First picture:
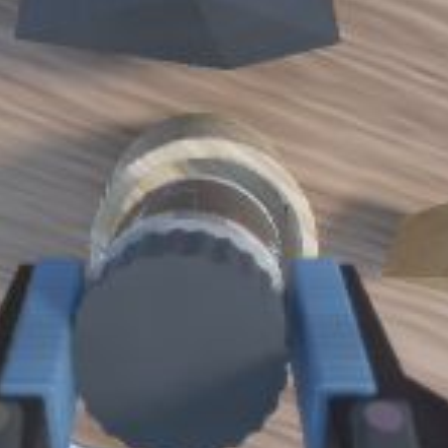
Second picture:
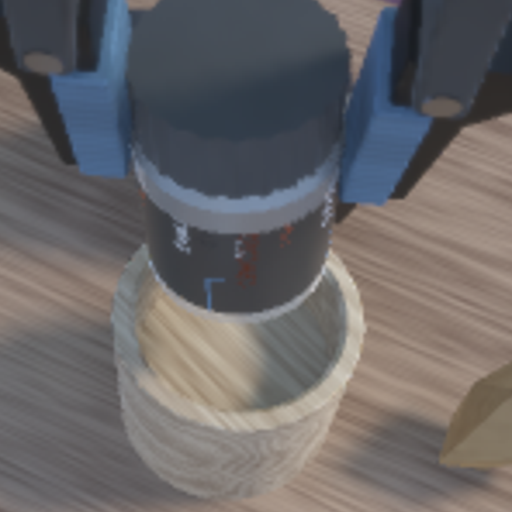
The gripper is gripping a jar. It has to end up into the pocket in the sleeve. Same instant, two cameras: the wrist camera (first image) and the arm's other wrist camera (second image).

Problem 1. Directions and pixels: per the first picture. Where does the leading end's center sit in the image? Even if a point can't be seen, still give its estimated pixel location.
[198, 253]
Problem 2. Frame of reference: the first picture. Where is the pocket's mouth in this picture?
[203, 251]
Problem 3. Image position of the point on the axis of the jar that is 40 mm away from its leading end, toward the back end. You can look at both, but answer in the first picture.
[182, 335]
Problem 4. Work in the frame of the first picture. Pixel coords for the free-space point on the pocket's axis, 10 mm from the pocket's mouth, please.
[204, 266]
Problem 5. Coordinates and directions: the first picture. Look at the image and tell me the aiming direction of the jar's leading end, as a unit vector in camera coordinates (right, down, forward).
[0.06, -0.22, 0.97]
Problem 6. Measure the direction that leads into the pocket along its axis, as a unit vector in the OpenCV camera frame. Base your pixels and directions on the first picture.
[-0.01, -0.22, 0.97]
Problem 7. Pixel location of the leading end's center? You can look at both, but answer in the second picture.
[238, 253]
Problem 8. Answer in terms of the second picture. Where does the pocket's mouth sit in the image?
[239, 313]
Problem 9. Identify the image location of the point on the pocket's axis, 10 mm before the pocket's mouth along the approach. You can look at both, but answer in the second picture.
[242, 287]
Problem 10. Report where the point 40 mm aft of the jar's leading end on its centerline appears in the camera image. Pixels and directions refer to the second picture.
[237, 97]
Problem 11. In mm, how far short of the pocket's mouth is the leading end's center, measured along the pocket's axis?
14.7 mm
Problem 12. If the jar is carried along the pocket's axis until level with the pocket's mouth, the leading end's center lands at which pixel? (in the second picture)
[233, 294]
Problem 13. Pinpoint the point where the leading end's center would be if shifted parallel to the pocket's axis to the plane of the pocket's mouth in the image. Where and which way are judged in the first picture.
[197, 232]
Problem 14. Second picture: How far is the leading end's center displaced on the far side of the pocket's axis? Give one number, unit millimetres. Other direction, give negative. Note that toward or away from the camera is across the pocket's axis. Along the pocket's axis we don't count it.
+4.3
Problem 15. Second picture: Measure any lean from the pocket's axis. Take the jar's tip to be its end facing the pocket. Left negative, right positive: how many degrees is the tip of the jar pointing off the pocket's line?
4°
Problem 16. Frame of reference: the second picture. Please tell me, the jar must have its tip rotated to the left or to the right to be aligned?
To the left.
